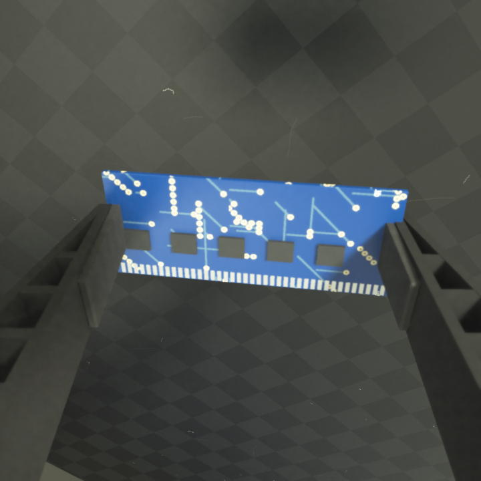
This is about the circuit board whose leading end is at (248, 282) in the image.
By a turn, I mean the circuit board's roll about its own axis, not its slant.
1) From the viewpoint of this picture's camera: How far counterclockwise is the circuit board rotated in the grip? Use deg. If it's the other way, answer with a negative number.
-7
